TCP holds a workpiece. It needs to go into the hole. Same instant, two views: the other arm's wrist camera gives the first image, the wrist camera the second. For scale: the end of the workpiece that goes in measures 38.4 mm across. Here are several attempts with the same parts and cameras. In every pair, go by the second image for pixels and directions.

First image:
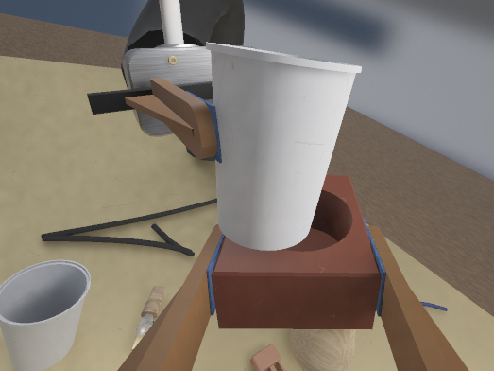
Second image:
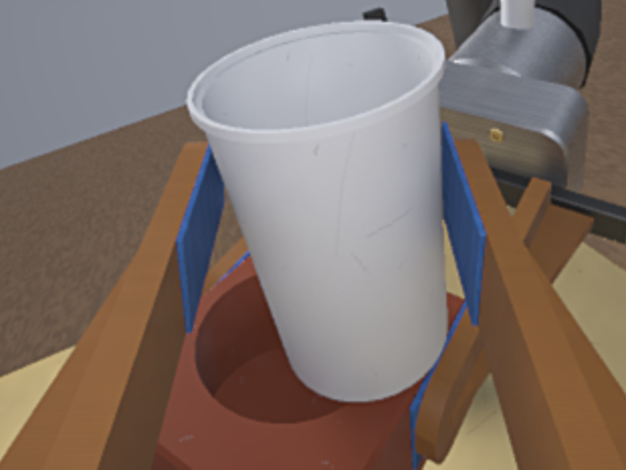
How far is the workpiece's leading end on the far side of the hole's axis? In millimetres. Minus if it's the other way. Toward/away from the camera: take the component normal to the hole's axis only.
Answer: -2.0

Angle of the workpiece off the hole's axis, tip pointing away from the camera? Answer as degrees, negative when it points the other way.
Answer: 0

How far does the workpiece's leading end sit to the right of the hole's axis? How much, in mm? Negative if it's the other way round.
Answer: 17.7

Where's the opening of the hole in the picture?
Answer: [292, 333]

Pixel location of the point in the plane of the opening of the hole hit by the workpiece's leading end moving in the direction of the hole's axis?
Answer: [366, 337]

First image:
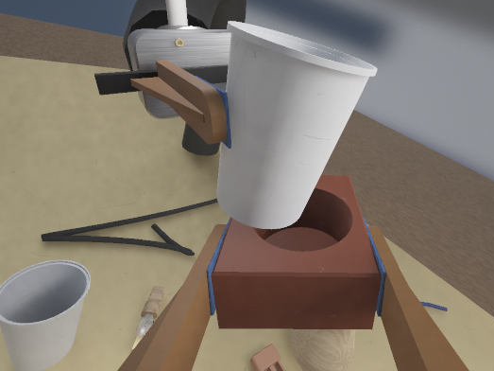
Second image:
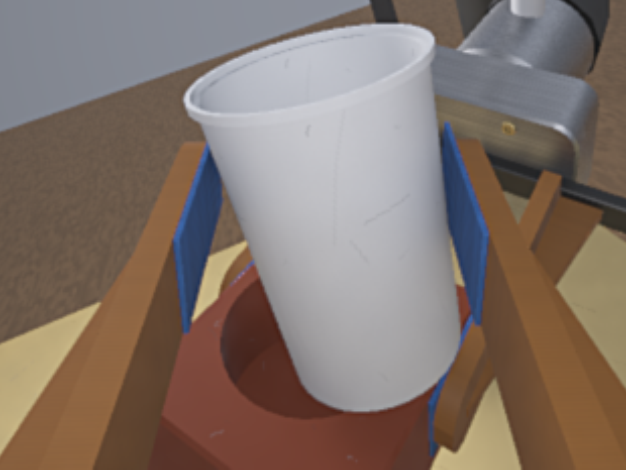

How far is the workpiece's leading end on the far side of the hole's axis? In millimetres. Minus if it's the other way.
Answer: -10.2

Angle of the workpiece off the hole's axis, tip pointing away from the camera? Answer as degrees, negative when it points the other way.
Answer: -9

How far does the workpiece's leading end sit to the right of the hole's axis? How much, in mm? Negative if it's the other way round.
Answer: 15.3

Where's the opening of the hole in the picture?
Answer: [313, 328]

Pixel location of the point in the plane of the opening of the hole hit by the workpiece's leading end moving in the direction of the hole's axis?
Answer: [376, 364]

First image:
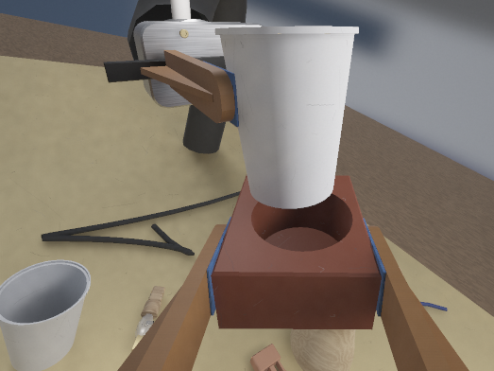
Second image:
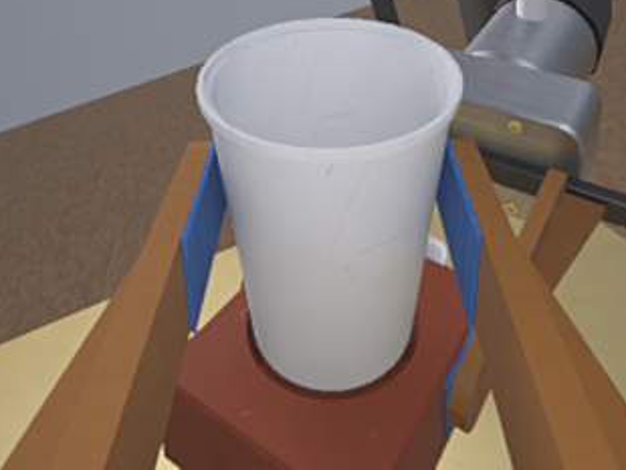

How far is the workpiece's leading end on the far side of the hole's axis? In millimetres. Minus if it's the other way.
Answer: -8.8

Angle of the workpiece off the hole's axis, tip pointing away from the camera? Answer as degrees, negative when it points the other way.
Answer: 3

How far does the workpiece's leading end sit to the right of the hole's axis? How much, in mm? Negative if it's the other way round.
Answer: -0.1

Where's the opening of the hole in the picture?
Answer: [333, 316]

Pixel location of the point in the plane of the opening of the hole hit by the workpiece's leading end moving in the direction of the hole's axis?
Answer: [333, 346]

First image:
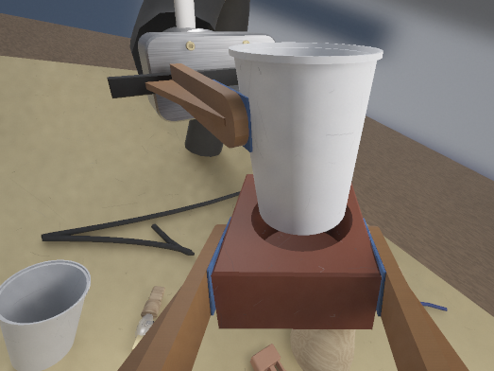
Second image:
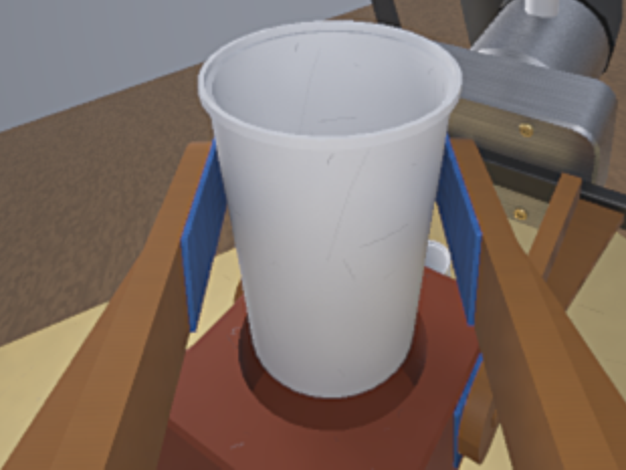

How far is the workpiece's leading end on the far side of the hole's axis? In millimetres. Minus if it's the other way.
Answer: 0.0

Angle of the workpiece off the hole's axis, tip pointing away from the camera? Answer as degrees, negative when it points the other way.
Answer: 0

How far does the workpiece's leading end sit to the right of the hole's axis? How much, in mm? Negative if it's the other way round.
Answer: 0.0

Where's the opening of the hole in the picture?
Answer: [333, 335]

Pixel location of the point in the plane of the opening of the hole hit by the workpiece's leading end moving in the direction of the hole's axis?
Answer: [333, 335]

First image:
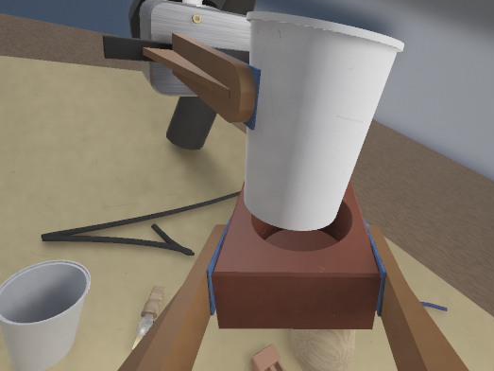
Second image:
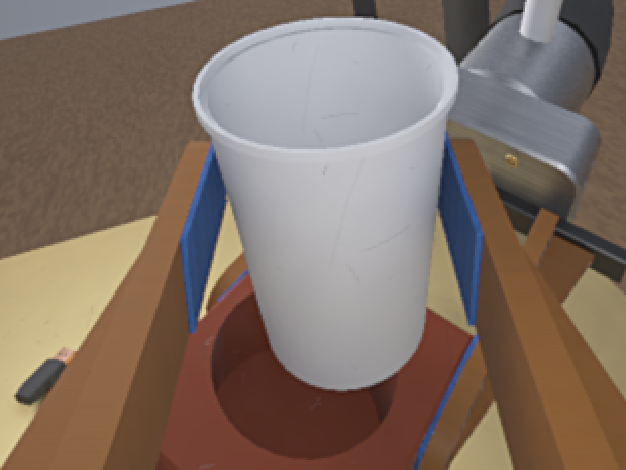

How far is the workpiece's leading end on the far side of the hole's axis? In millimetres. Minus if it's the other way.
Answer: 4.7

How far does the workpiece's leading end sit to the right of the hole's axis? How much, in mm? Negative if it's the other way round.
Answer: 7.7

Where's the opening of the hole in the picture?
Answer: [306, 356]

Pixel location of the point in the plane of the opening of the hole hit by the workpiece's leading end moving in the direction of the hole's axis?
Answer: [339, 345]

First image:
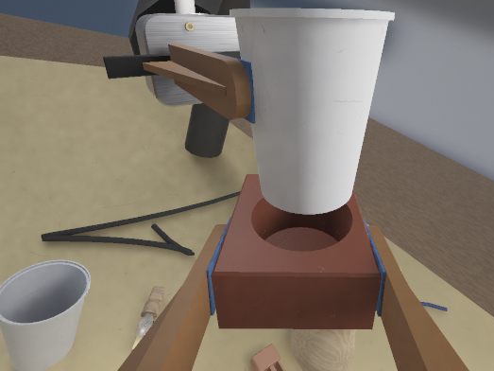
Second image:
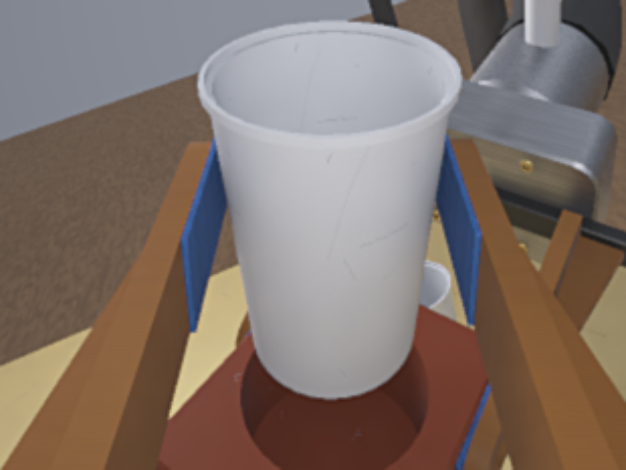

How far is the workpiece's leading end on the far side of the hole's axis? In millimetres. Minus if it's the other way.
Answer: 2.6

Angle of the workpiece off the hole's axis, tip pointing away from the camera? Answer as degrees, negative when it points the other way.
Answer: 0

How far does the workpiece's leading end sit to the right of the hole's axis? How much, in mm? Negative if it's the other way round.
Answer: -0.2

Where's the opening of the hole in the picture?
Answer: [335, 382]

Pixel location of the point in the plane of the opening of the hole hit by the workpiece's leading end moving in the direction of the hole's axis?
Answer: [334, 372]
